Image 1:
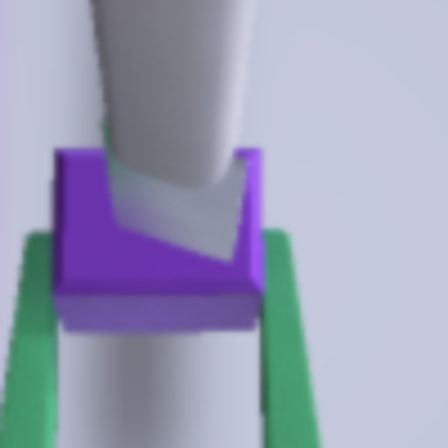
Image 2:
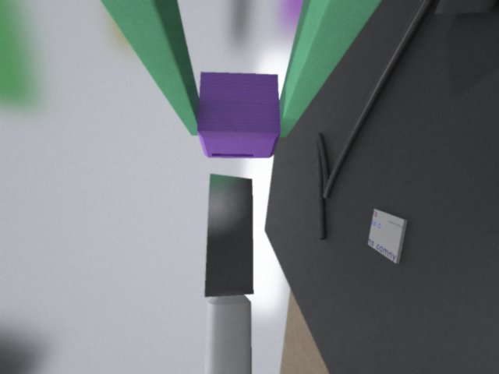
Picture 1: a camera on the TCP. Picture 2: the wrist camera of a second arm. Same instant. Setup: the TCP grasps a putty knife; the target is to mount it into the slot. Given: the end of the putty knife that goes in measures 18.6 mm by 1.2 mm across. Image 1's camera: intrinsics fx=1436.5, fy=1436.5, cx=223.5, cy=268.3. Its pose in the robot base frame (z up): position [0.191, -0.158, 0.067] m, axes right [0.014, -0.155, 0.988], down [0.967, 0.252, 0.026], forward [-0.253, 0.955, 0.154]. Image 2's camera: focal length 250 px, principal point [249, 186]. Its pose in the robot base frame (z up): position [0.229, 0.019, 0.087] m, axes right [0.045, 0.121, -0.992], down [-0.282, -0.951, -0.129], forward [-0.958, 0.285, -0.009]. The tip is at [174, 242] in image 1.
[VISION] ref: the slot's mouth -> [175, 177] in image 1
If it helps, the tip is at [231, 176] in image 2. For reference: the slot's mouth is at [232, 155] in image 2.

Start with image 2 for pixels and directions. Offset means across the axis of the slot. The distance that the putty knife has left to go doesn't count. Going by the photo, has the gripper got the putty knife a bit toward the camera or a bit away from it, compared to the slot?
A bit toward the camera, 16.0 mm.

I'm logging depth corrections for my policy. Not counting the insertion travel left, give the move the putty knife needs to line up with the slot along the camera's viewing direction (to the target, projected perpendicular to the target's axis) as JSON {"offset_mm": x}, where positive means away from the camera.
{"offset_mm": 16.0}

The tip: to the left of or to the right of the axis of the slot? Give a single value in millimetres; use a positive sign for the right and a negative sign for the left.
-0.3

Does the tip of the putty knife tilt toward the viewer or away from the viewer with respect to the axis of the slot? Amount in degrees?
0°

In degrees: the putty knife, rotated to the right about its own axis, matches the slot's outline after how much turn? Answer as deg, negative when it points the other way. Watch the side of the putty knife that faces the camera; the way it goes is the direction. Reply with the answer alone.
-19

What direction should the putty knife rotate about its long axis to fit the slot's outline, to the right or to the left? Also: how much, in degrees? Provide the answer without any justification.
19° left
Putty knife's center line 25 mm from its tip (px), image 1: [174, 192]
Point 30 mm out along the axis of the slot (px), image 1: [174, 112]
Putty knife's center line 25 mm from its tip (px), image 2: [230, 237]
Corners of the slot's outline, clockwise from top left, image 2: [211, 153], [253, 154], [253, 156], [212, 156]
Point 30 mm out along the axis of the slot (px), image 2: [231, 215]
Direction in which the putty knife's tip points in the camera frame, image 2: [0.00, -0.96, 0.28]
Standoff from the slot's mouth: 16.5 mm
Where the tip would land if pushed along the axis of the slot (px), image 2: [232, 140]
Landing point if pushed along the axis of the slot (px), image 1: [175, 269]

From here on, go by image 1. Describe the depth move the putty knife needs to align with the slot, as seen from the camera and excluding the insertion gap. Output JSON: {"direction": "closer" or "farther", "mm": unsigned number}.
{"direction": "farther", "mm": 16.0}

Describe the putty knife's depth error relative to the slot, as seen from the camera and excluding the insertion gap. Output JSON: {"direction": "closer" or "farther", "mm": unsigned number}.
{"direction": "closer", "mm": 16.0}
